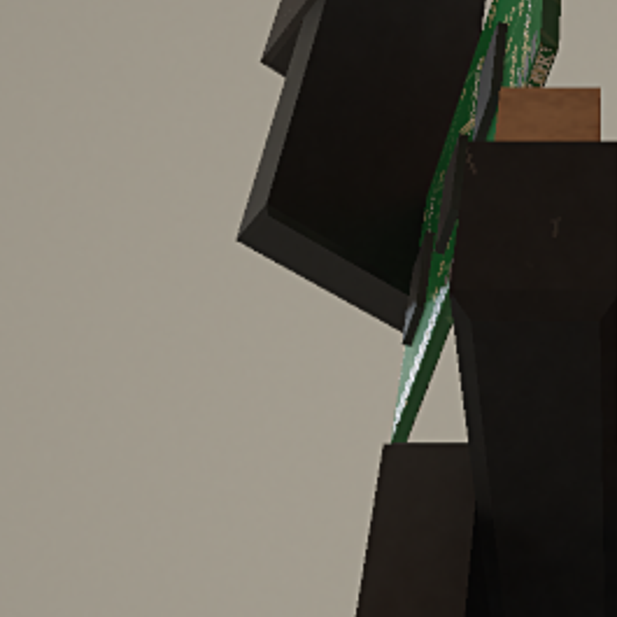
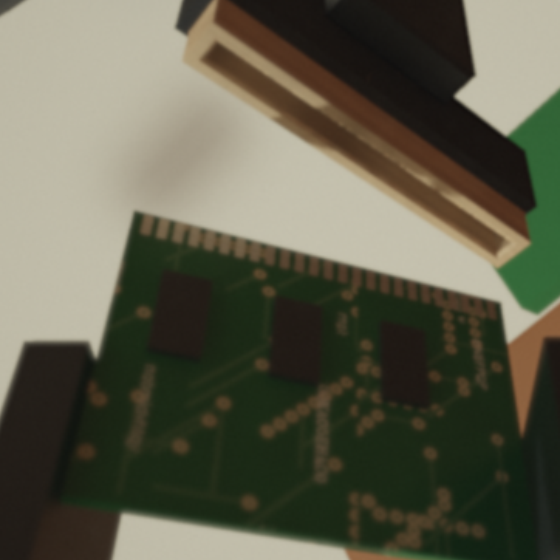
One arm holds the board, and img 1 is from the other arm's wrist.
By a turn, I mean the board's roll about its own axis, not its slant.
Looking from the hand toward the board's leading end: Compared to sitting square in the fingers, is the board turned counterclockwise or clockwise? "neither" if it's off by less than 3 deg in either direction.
Clockwise

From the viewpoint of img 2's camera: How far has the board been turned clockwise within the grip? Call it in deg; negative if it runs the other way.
20

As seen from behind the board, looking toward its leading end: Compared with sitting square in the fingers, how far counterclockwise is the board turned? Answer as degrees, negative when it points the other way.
-20

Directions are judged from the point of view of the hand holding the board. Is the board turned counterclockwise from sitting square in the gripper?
No
